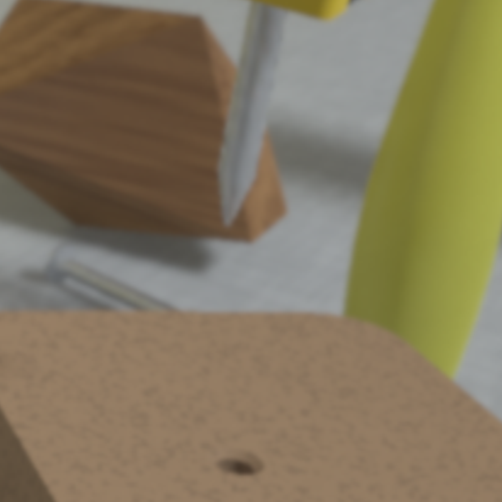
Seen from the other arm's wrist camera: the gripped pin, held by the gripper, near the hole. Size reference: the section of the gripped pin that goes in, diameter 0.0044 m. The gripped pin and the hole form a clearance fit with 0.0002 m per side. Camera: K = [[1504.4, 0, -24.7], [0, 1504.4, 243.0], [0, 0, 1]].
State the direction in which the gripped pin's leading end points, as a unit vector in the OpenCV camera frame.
[-0.12, 0.93, 0.35]
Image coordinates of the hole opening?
(236, 461)
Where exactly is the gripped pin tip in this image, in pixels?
(227, 224)
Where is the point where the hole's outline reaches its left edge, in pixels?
(216, 456)
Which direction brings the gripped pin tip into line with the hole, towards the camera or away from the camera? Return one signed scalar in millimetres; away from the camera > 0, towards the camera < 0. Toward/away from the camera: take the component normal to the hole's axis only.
-4.9
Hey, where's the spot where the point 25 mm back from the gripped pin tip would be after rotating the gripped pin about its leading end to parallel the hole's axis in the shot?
(266, 18)
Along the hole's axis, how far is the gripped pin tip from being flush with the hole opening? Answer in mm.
27.9 mm
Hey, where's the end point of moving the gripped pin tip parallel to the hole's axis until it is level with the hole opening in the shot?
(187, 432)
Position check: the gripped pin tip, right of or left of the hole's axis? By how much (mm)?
Left, 6.5 mm
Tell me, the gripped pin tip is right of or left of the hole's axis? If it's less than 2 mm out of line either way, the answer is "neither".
Left
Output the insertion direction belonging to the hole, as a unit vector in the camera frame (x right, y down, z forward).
[-0.12, 0.93, 0.35]
